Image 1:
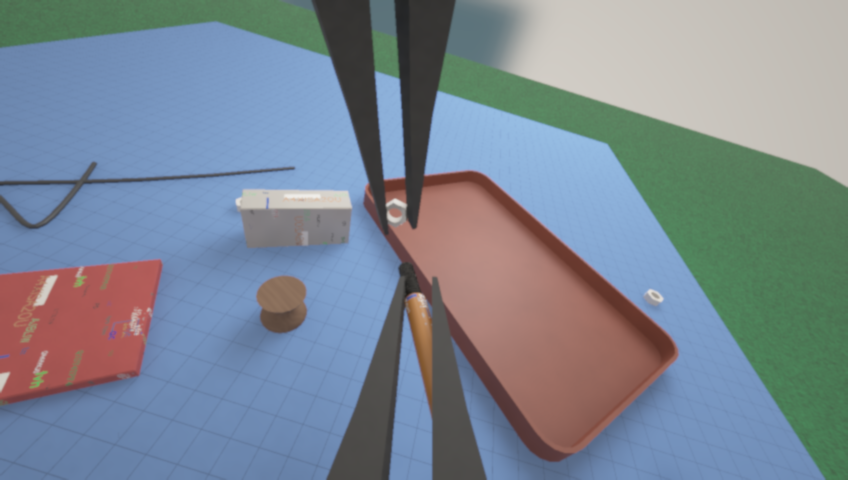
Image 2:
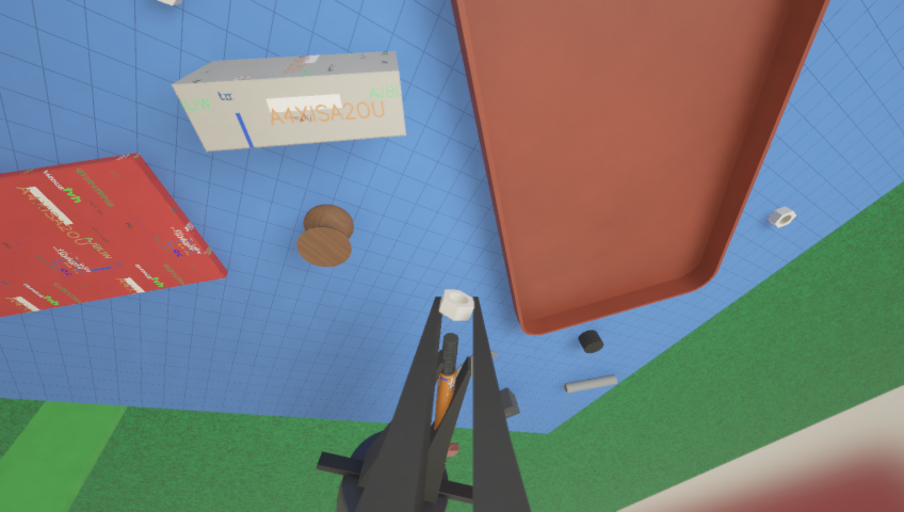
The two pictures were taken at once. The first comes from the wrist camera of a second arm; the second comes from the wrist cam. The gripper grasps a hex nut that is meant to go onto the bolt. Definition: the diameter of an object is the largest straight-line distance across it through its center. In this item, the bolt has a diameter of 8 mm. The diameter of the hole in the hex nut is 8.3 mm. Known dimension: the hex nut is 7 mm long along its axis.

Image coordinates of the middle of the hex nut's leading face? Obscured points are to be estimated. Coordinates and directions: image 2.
[453, 311]
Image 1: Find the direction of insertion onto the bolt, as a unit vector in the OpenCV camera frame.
[0.22, 0.55, -0.81]
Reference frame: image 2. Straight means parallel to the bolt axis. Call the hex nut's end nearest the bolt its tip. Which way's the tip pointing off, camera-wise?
Toward the camera.
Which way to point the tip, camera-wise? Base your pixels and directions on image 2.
Away from the camera.
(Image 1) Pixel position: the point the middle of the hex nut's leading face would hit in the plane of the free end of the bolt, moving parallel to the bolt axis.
[403, 244]
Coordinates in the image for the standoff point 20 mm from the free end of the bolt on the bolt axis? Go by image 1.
[399, 245]
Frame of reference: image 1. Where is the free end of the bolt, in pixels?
[405, 267]
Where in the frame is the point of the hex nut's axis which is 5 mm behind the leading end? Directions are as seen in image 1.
[395, 212]
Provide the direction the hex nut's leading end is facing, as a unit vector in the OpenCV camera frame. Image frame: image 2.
[-0.32, 0.88, 0.34]
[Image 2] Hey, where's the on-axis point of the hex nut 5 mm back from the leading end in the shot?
[457, 301]
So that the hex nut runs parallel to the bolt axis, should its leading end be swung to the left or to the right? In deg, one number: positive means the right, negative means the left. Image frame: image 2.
+14
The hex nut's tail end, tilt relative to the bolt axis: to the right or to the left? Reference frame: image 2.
right
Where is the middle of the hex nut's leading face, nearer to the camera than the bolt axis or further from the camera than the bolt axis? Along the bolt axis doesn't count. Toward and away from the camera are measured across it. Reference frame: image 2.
nearer
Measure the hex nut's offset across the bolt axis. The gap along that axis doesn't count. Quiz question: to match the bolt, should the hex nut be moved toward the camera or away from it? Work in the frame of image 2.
Away from it
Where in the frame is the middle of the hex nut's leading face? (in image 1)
[394, 215]
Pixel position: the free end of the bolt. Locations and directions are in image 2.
[451, 337]
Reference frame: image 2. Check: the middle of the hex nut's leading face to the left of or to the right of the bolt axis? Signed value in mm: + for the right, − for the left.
0.0
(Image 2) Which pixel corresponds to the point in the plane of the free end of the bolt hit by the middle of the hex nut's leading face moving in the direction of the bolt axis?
[448, 359]
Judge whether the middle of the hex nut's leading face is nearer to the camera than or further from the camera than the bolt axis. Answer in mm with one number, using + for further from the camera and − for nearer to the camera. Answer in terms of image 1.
-14.4
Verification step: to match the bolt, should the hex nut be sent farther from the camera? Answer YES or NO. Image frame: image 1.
YES
